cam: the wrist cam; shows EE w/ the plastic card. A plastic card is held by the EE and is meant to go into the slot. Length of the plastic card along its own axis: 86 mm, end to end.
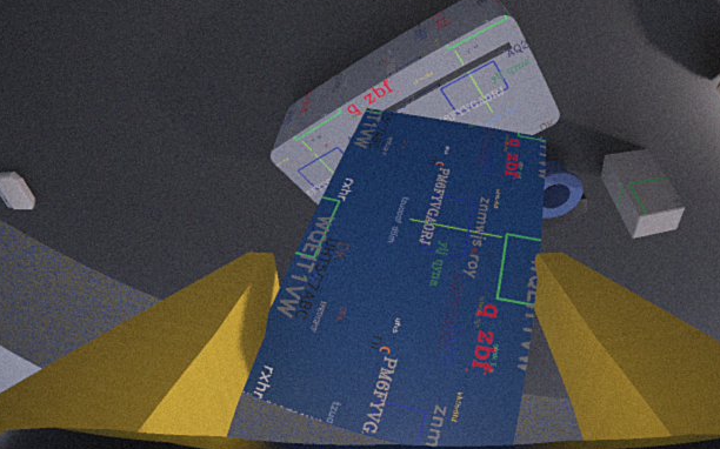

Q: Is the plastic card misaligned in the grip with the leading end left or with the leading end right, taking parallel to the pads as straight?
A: Right

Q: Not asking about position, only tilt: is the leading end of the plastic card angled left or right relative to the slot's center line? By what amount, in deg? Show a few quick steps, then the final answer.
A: Leading end at (454, 122)
50 mm back along its center line: (412, 272)
If it were straight, that would be at (481, 258)
The difference has a component of 72.2 px left
At about 4.78 px/mm, that's 72.2 / 4.78 = 15.1 mm
Its back end leans asin(15.1 / 50) = 18° that way, so its leading end points right
Answer: Right, 18°

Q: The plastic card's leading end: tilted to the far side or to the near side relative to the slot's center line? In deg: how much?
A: Near side, 5°

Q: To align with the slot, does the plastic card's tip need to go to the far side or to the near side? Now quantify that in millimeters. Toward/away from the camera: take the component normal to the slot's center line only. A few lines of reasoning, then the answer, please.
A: Leading end at (454, 122), slot at (443, 80)
Gap along the axis ≈ 35.0 mm
Pushed straight in, it lands at (443, 70)
Its miss has a component of 10.0 px to the near side
Scale that way ≈ 2.42 px/mm
Offset = 10.0 / 2.42 = 4.1 mm
Answer: Far side, 4.1 mm

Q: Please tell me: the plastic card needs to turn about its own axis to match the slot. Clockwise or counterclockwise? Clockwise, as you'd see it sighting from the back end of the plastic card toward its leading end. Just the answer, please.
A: Counterclockwise

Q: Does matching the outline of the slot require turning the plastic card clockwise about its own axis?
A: No
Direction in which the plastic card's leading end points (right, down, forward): [0.25, -0.74, 0.62]
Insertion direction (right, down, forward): [-0.02, -0.66, 0.75]
